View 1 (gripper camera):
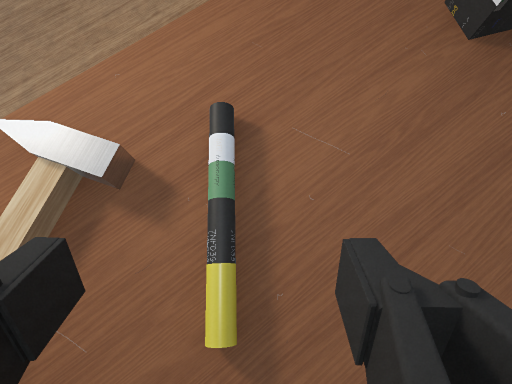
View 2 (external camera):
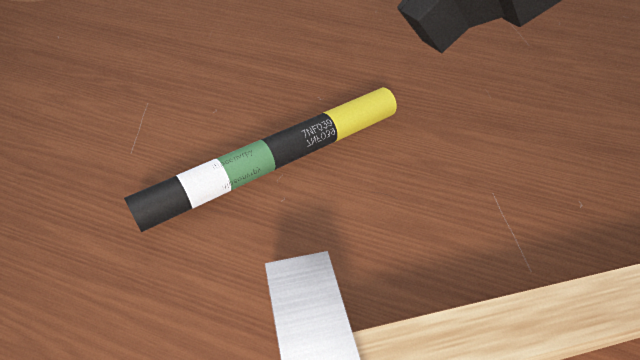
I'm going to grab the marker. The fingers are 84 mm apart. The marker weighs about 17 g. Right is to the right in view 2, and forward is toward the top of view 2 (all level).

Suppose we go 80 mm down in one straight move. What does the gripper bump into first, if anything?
The table
